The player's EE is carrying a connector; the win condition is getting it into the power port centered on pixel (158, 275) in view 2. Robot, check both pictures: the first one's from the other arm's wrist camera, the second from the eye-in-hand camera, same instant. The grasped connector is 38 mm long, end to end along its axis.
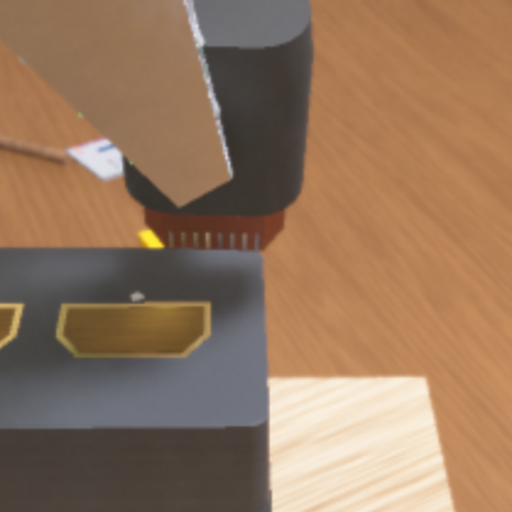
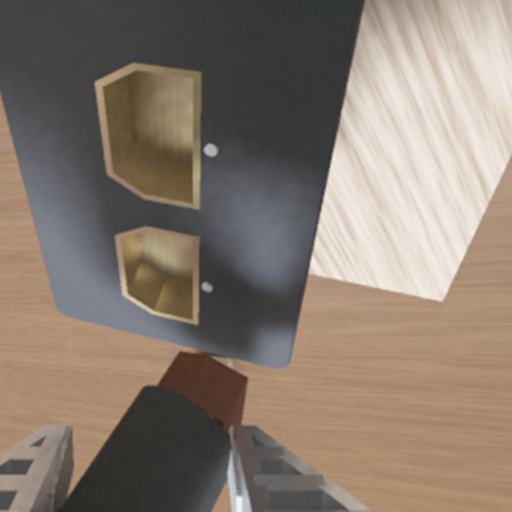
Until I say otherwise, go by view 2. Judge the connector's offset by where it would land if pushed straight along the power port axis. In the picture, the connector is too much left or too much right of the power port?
Too much right

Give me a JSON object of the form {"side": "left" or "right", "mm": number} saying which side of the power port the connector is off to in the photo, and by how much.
{"side": "right", "mm": 16}

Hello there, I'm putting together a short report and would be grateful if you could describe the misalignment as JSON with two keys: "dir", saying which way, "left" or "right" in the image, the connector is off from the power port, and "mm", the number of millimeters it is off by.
{"dir": "right", "mm": 16}

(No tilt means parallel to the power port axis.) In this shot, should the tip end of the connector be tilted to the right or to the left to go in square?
It should be tilted to the left.

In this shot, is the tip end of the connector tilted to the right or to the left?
It's tilted to the right.

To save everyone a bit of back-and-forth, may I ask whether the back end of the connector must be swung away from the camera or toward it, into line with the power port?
Toward

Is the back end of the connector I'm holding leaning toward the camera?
No.

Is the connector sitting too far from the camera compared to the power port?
Yes

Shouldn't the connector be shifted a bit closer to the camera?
Yes
